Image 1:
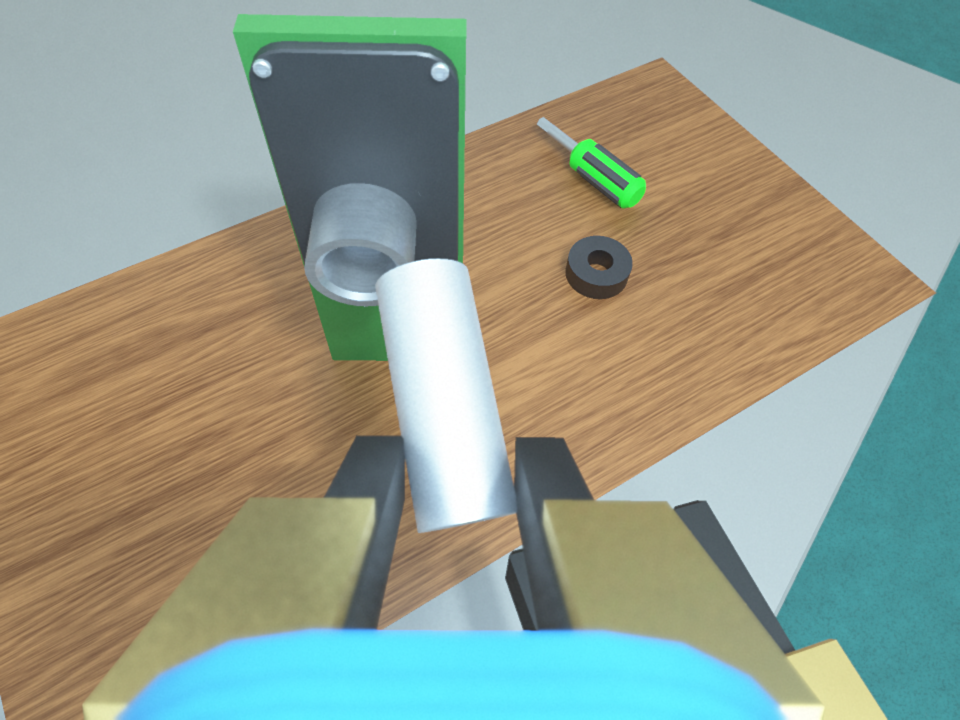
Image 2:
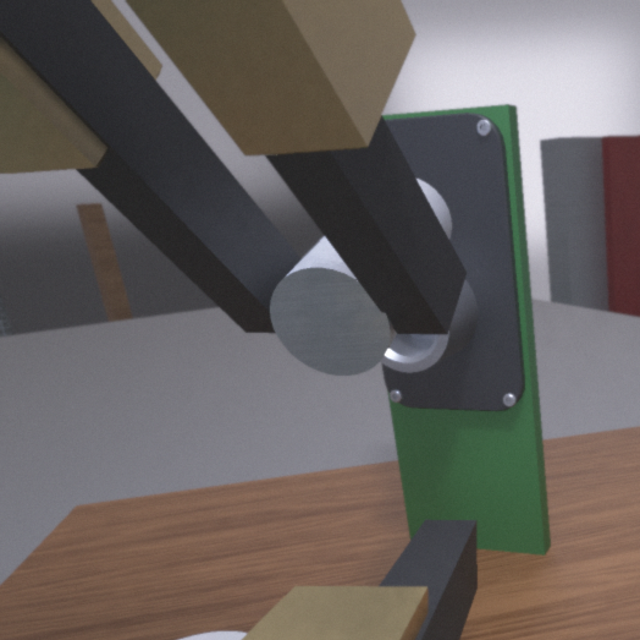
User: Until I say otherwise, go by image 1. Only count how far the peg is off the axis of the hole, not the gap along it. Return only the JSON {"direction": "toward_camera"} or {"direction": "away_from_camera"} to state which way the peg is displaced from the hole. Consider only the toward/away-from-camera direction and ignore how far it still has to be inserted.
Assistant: {"direction": "toward_camera"}

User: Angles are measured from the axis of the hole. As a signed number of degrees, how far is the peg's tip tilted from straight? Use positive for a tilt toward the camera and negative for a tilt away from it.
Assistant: +14.0°

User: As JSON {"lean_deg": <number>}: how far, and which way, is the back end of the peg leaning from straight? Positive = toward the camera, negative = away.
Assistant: {"lean_deg": -14.0}

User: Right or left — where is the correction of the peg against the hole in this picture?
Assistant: Left

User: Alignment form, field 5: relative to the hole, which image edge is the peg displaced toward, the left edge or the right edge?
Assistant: Right edge

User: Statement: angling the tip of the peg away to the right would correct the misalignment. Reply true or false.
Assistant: true

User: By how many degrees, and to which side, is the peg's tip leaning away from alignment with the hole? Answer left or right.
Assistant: 13.7 degrees, left
